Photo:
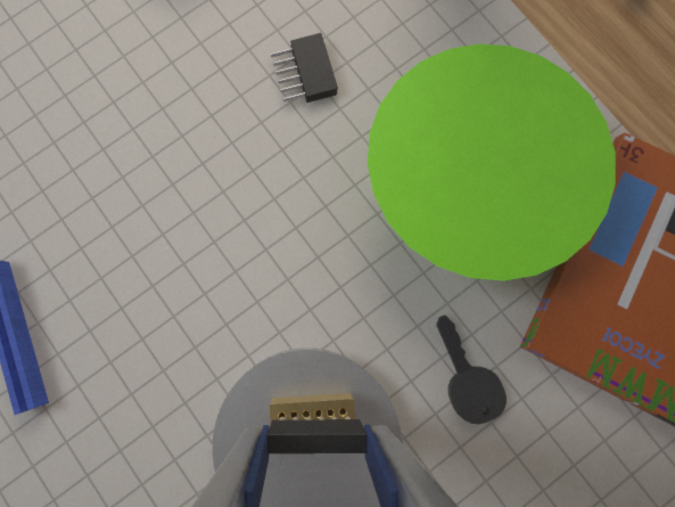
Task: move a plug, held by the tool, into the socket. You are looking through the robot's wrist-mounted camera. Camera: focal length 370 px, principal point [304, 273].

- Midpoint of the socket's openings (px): [312, 414]
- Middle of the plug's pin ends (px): [315, 419]
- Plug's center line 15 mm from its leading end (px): [316, 431]
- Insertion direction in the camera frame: [0.01, 0.11, 0.99]
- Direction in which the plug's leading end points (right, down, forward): [0.01, 0.11, 0.99]
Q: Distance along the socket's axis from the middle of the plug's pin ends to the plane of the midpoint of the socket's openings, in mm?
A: Unclear when looking along the axis: probably 0 to 17 mm. A look from the side would settle it.
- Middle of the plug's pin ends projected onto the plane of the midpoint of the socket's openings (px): [314, 413]
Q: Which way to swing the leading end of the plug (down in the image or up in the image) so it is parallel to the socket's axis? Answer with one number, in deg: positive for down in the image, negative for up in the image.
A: 0
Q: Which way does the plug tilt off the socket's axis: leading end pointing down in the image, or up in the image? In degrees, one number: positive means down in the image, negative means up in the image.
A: 0
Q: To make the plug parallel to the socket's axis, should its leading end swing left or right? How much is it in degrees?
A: 0 degrees
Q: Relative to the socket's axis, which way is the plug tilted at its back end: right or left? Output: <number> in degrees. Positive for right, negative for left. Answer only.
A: 0
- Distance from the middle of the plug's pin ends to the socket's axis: 1.1 mm
